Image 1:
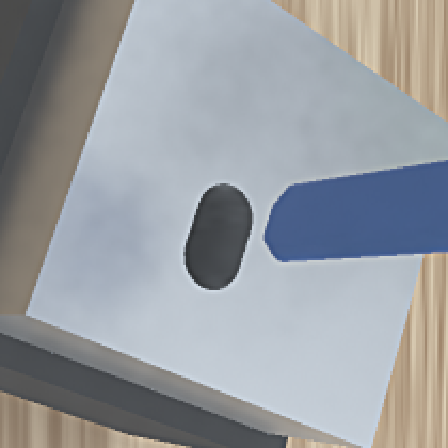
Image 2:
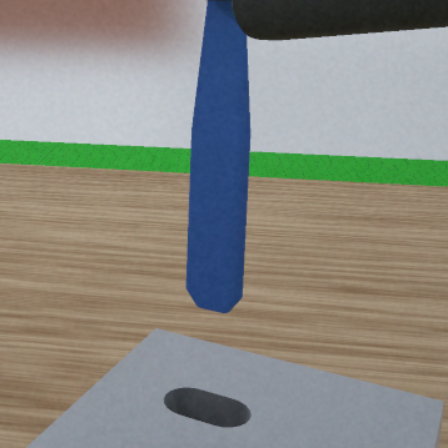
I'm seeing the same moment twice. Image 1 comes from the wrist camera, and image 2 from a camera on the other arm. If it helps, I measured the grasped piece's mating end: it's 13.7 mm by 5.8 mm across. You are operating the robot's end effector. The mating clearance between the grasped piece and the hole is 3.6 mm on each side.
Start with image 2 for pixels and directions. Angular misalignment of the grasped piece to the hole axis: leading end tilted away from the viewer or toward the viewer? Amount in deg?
0°
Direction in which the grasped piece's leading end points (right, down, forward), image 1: [-0.59, -0.01, 0.80]
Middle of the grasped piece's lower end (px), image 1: (275, 224)
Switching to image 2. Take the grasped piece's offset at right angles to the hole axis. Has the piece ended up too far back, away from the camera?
Yes
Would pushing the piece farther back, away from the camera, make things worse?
Yes
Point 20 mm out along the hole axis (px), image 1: (283, 230)
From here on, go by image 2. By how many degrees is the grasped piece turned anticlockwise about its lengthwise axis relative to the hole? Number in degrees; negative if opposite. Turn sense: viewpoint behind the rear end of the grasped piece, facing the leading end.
0
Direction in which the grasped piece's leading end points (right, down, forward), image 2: [-0.01, 0.98, 0.17]
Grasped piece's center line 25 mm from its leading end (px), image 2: (217, 206)
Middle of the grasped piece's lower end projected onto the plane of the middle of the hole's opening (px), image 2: (209, 397)
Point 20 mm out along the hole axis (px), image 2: (209, 327)
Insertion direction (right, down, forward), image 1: [-0.59, -0.01, 0.81]
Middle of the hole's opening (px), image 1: (219, 236)
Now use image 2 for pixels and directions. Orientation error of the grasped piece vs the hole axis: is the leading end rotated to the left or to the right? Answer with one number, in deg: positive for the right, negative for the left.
0
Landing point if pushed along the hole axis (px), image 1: (201, 232)
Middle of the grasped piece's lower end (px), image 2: (213, 307)
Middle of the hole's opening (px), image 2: (206, 406)
